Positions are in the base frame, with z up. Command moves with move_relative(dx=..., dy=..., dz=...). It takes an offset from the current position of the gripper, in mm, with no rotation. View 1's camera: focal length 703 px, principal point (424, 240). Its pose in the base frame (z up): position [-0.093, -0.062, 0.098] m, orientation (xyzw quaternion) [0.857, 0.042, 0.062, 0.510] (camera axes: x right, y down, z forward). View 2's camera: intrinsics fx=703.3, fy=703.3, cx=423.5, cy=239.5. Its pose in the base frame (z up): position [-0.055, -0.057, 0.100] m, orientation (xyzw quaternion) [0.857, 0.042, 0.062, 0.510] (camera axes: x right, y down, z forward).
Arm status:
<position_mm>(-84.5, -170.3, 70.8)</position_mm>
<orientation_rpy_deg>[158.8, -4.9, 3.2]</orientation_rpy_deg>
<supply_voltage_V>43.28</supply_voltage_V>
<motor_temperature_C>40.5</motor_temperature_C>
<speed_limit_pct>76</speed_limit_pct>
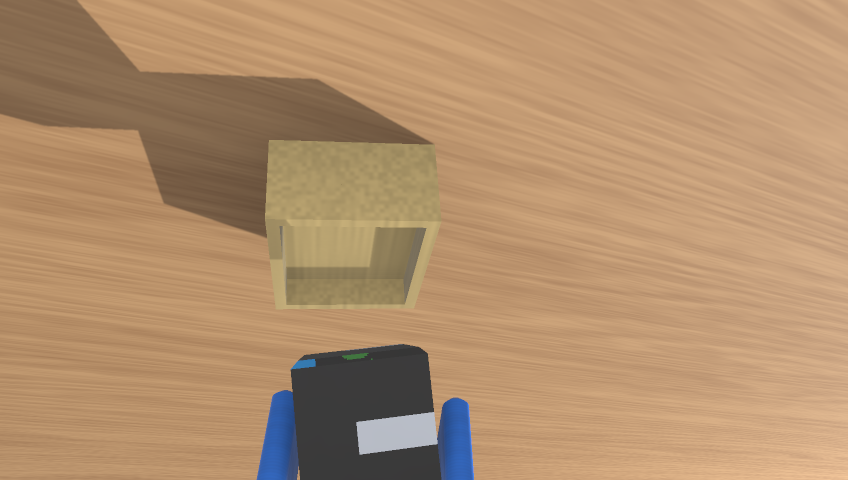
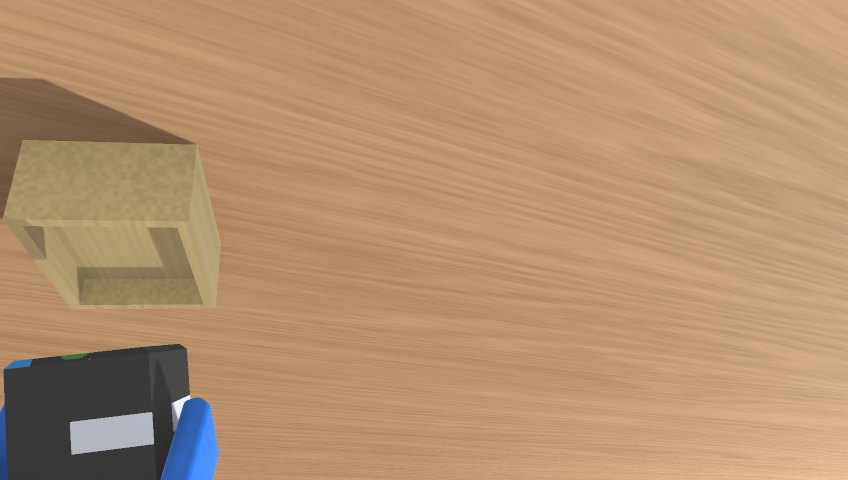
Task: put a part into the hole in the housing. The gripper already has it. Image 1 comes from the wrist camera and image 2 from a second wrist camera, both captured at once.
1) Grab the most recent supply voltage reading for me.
43.28 V
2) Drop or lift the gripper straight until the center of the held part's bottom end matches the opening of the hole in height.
move_relative(dx=0.0, dy=0.0, dz=-15.9)
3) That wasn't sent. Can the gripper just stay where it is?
move_relative(dx=0.0, dy=0.0, dz=0.0)
